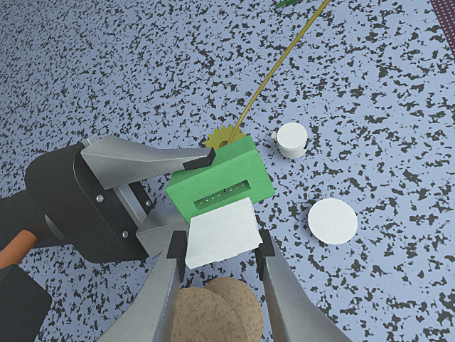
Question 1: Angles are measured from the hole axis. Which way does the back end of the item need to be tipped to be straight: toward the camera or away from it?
The back end needs to be tipped toward the camera.
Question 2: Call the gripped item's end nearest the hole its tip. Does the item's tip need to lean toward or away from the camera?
It needs to lean away from the camera.
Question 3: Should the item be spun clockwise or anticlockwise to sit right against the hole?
anticlockwise
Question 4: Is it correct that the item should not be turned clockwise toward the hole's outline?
Yes
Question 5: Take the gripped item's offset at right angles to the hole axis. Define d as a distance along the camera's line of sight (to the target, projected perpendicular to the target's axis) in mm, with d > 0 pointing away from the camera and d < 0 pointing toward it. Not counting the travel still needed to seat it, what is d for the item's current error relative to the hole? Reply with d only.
3
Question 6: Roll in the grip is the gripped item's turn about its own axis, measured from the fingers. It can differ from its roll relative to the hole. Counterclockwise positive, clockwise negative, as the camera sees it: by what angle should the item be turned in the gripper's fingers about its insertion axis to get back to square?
-24°
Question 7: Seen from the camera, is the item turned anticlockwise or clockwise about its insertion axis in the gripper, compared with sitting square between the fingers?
Anticlockwise
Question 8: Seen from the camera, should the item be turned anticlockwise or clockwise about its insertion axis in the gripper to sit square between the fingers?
Clockwise
